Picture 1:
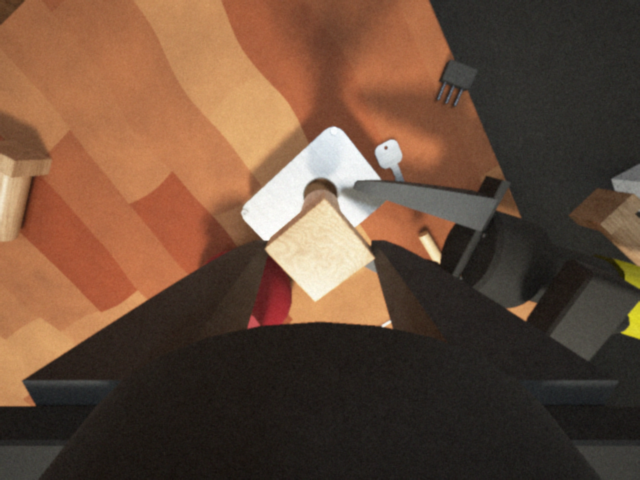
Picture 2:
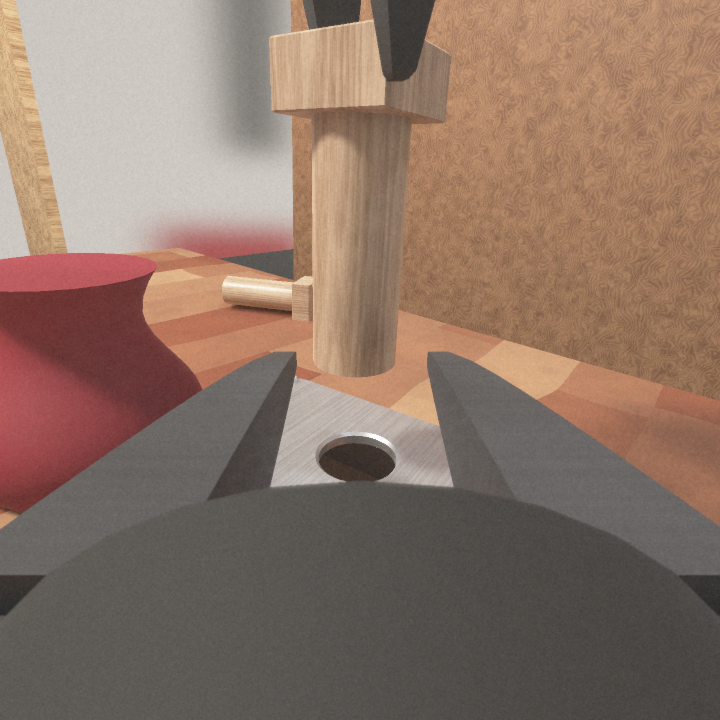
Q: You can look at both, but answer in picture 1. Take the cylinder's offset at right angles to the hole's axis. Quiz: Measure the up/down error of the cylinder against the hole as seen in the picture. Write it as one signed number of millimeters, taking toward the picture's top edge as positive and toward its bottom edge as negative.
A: -3.1 mm

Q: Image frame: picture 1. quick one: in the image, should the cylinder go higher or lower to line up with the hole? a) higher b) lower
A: a
